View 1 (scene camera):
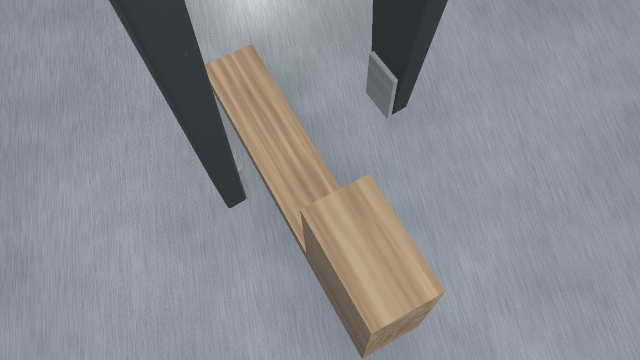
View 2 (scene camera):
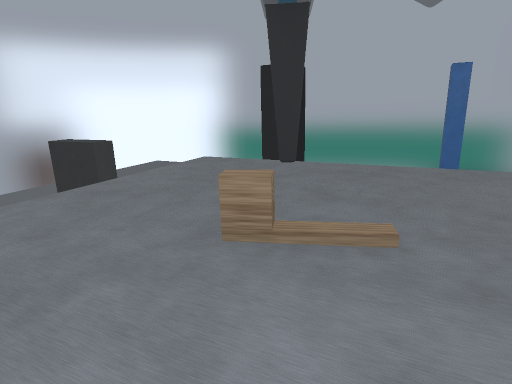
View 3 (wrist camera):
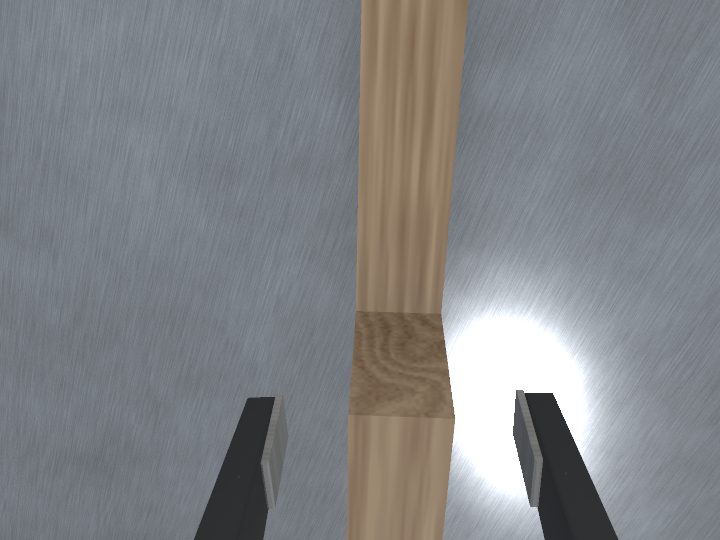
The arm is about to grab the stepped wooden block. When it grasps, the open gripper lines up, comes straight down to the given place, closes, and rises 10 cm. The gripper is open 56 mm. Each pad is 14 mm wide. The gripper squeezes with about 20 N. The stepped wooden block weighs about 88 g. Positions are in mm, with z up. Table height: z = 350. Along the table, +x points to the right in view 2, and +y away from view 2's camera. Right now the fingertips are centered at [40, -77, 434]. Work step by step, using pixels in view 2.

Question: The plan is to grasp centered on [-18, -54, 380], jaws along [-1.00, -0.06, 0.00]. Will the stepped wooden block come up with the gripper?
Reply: Open fingertips: [205, 205] and [257, 203]
Their height above the table: 30 mm
Way in: a finger hits the stepped wooden block at [257, 169].
Answer: No.
